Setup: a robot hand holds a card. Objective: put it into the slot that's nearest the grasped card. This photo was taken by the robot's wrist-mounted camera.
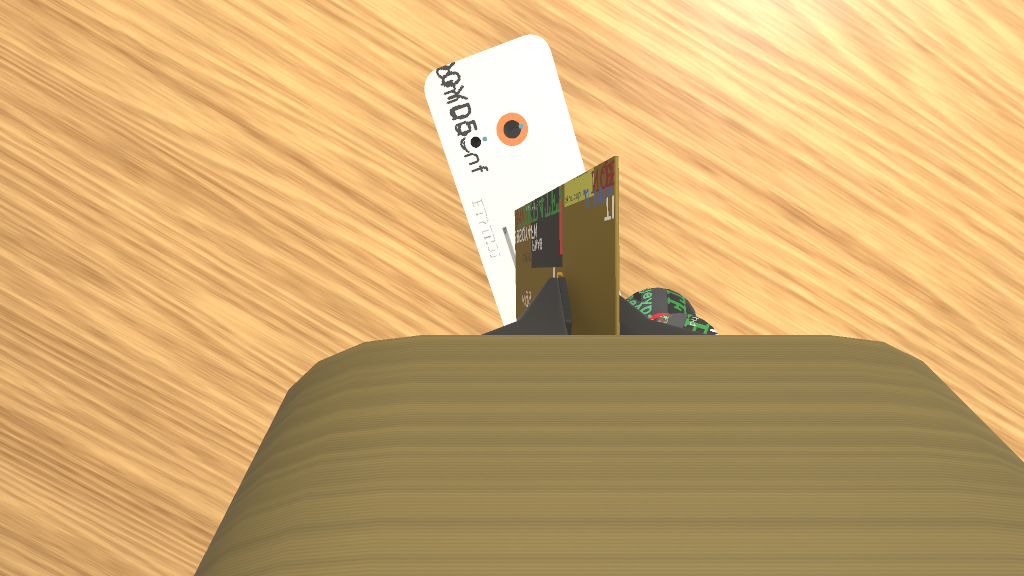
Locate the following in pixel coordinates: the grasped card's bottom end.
(516, 283)
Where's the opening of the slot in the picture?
(523, 288)
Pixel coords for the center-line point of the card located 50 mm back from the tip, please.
(559, 287)
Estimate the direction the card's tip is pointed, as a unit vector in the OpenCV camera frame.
[-0.22, -0.03, 0.97]
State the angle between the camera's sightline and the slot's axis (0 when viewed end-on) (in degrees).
13°
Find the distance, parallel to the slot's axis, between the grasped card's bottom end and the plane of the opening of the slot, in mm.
Can't tell exactly from nearly end-on: about 20 to 42 mm. A side view would settle it.
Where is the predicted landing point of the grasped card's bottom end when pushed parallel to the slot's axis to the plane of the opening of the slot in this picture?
(520, 270)
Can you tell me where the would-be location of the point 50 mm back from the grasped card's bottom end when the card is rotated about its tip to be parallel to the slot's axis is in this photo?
(505, 322)
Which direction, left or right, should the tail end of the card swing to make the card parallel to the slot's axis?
Left
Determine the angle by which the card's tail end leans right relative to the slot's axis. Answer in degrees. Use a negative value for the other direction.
+17
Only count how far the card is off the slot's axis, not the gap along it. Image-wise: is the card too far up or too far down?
Too far up
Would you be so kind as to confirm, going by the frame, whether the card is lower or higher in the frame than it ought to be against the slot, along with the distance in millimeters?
Higher, 7.9 mm
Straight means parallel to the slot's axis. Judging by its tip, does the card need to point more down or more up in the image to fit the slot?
up
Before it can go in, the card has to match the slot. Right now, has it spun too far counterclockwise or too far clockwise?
clockwise
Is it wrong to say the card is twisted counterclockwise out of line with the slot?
Yes
